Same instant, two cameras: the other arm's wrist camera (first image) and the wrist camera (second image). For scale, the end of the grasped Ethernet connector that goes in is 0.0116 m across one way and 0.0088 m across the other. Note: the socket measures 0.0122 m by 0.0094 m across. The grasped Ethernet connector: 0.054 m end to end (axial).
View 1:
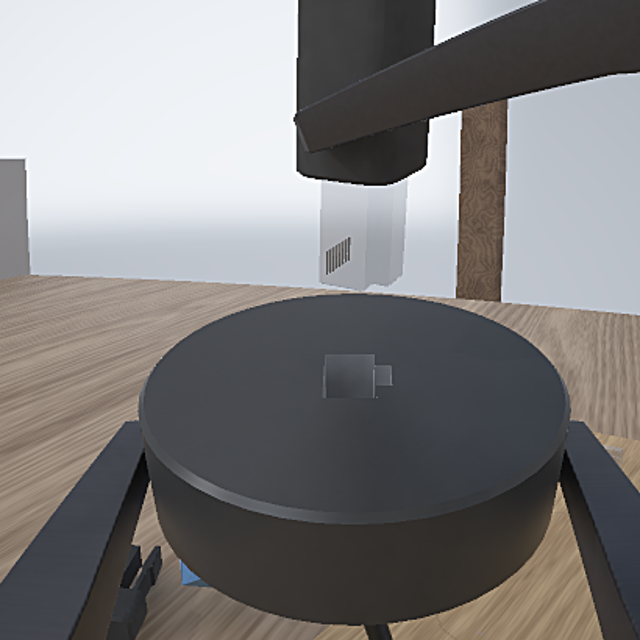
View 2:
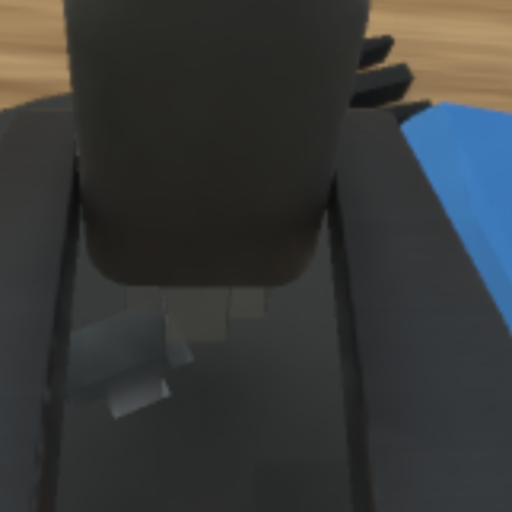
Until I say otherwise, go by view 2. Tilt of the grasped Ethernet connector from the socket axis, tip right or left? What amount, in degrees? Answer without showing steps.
2 degrees left

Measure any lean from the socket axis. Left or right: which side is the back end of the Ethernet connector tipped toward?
Right

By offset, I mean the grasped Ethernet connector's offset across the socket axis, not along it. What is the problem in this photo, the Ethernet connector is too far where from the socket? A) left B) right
B

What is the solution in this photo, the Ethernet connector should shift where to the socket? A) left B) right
A

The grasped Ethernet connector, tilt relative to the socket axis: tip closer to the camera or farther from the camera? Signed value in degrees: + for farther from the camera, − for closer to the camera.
+1

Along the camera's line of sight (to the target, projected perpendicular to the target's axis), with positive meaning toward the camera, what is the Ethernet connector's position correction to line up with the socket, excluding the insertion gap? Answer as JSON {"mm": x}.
{"mm": 1.2}

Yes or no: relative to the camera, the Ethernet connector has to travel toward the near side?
Yes

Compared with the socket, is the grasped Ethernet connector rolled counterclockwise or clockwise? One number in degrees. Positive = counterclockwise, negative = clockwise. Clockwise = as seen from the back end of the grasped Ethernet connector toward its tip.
-25

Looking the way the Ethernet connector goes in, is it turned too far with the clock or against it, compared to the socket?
With it
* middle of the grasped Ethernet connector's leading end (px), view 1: [359, 274]
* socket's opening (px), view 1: [349, 375]
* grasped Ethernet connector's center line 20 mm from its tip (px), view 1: [364, 133]
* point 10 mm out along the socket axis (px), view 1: [349, 309]
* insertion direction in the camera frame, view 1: [0.00, 0.87, 0.50]
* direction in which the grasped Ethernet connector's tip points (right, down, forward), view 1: [-0.03, 0.87, 0.49]
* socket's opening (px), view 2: [117, 352]
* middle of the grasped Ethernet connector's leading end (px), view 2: [195, 282]
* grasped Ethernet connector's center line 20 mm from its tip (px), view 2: [202, 176]
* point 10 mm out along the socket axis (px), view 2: [111, 310]
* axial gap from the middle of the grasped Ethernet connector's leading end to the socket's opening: 11.9 mm
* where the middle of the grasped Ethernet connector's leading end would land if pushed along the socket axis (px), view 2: [196, 334]
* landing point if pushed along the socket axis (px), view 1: [359, 350]

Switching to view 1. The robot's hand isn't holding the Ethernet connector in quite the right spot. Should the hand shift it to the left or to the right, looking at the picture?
It should shift it to the left.

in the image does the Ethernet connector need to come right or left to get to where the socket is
left

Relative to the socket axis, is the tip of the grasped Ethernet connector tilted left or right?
left

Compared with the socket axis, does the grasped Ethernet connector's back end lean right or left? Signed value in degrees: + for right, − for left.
+2
